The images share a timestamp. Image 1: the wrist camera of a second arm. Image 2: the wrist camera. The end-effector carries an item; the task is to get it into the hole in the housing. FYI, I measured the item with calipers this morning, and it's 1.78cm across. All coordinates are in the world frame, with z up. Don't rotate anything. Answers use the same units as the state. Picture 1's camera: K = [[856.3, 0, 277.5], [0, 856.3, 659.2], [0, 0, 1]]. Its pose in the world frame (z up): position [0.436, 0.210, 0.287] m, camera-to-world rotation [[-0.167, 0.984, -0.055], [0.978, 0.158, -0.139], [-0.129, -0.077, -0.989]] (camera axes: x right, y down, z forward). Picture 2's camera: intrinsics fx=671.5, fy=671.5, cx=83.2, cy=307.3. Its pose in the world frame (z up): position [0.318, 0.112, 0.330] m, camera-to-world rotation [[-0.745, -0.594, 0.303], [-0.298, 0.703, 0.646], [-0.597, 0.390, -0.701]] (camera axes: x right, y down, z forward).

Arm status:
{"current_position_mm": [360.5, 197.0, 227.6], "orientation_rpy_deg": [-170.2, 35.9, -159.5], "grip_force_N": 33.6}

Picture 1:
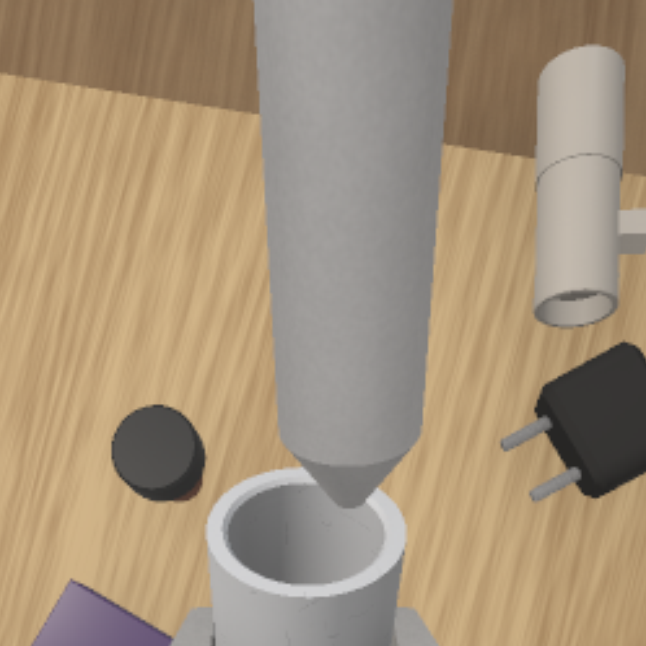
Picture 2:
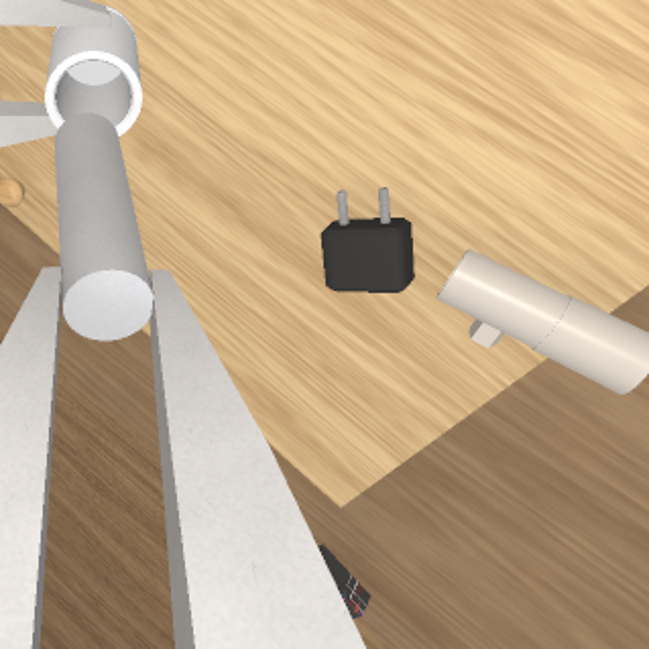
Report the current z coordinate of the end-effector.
227.6

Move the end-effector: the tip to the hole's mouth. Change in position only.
[3.3, -5.8, -5.5]
